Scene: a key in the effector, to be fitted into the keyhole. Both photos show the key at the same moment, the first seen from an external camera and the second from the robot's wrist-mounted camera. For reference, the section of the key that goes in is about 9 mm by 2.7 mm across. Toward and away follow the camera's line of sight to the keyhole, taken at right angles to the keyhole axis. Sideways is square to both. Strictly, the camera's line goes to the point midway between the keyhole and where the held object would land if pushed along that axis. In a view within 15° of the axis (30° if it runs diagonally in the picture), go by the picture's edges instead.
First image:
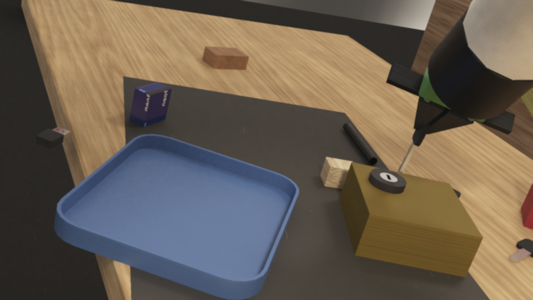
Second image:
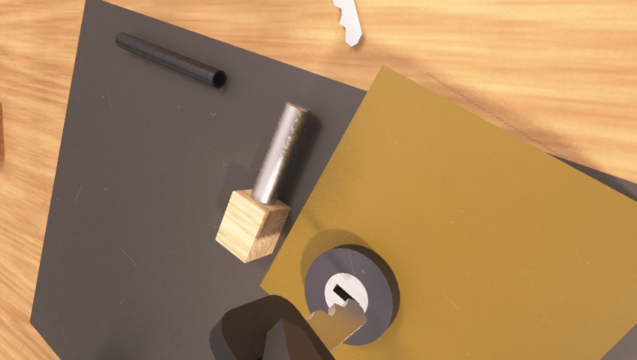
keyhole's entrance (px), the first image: [388, 177]
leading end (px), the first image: [399, 172]
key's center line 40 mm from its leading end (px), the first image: [421, 129]
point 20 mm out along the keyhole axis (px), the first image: [396, 155]
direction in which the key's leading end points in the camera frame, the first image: [-0.37, 0.86, 0.36]
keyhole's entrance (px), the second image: [345, 296]
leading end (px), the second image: [356, 308]
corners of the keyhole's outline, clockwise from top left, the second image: [336, 283], [359, 303], [354, 310], [332, 290]
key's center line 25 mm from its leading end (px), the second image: [317, 334]
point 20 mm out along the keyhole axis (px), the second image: [313, 320]
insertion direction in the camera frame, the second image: [0.50, -0.05, 0.87]
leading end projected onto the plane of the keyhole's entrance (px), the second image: [368, 298]
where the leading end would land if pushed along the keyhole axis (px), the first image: [395, 181]
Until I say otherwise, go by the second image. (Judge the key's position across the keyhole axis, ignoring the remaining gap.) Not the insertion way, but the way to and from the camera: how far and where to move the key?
6.3 mm farther from the camera
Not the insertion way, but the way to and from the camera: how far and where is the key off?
6.3 mm too close to the camera
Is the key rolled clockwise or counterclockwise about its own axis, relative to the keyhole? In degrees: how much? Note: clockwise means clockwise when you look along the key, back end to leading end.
clockwise, 10°
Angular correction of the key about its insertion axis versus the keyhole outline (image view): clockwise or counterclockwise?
counterclockwise
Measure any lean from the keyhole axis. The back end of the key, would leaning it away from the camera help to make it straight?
Yes
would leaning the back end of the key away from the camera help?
yes
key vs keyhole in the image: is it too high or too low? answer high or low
low
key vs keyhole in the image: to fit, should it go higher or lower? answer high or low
high
